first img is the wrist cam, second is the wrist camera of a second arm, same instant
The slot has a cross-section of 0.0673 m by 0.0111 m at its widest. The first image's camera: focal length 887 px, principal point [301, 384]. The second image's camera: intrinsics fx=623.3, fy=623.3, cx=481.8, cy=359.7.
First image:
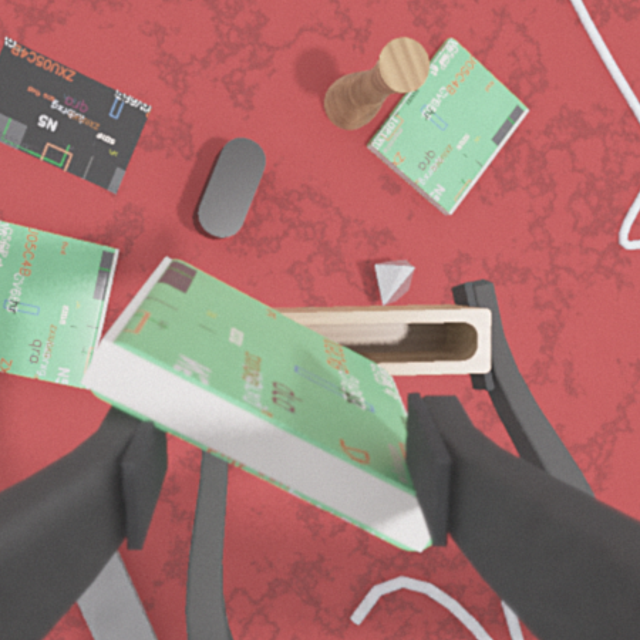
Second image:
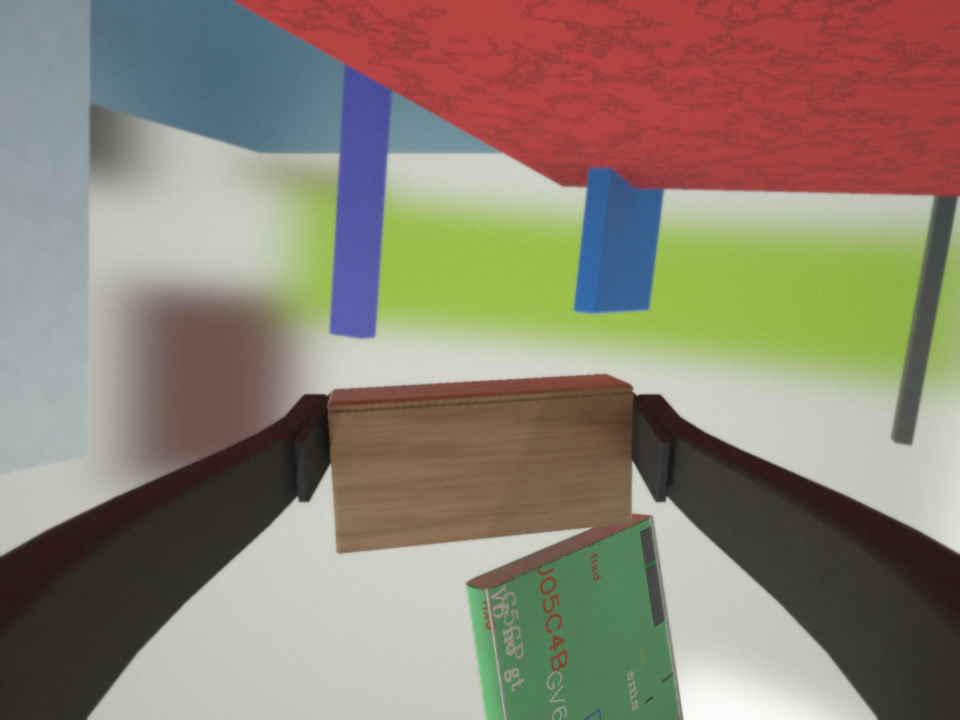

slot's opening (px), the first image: [359, 343]
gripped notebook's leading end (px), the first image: [275, 333]
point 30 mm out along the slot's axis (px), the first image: [380, 354]
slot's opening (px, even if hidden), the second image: [484, 523]
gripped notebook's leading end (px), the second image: [567, 546]
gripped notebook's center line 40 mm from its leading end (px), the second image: [589, 692]
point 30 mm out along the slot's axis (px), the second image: [486, 631]
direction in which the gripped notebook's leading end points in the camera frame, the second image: [-0.15, -0.99, 0.01]
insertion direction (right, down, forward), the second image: [-0.02, -0.99, -0.15]
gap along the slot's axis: 11 mm
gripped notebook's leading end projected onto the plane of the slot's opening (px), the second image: [567, 509]
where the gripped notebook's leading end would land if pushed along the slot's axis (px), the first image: [272, 330]

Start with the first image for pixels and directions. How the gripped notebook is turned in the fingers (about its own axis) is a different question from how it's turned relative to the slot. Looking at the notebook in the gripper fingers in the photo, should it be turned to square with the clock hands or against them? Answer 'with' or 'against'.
against

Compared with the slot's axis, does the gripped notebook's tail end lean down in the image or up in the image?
down

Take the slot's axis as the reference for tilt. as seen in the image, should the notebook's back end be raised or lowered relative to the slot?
it should be raised.

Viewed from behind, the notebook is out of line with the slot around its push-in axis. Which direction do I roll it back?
Counterclockwise

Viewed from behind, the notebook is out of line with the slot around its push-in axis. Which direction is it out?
Clockwise

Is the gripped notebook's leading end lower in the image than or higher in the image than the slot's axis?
higher

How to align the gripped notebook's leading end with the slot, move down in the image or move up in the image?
down

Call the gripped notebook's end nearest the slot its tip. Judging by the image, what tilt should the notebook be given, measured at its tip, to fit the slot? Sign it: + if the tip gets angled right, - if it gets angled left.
-5°

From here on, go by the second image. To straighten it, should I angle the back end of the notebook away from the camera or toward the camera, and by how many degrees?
Away from the camera, 9 degrees

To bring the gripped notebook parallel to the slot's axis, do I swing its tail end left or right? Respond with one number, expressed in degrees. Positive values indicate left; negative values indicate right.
8

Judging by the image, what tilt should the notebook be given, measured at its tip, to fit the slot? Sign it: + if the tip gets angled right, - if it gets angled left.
8°
